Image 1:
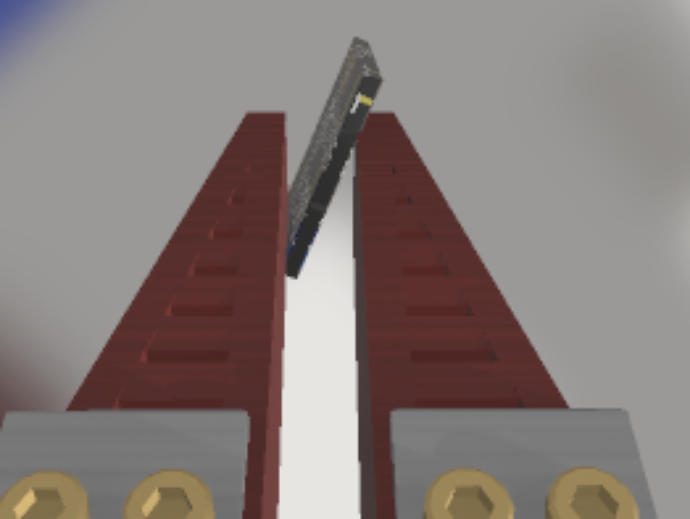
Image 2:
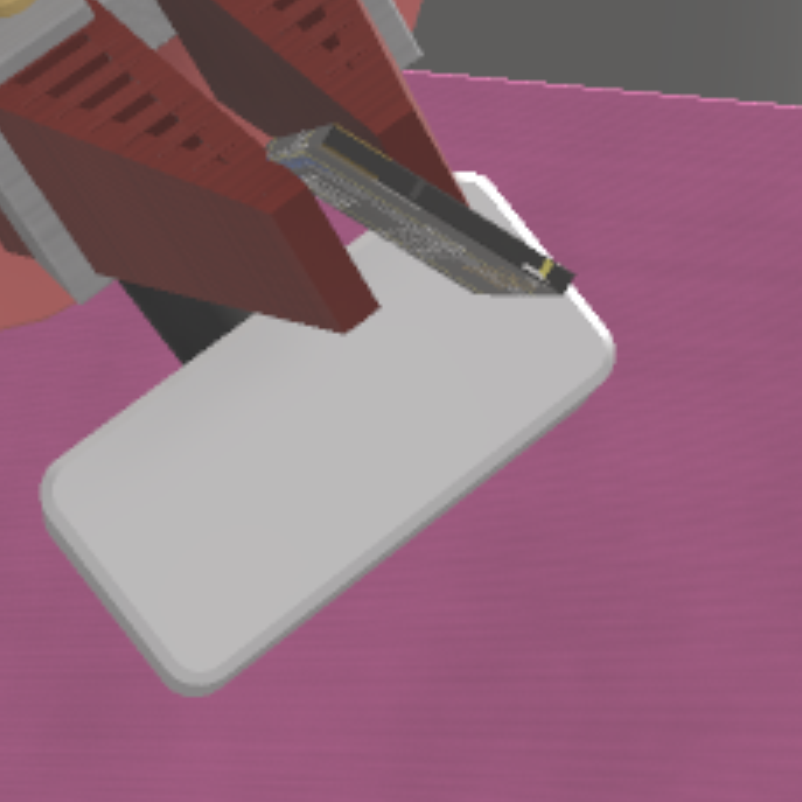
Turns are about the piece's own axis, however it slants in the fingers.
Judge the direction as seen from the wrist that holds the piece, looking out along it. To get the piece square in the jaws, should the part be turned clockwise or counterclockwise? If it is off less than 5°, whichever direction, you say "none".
Counterclockwise

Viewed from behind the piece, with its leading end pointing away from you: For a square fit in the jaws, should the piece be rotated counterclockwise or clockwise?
Counterclockwise

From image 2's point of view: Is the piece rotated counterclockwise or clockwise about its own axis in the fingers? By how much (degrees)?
Counterclockwise, 22°

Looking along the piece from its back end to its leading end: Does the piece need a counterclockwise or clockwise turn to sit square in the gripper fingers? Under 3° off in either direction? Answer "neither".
Counterclockwise
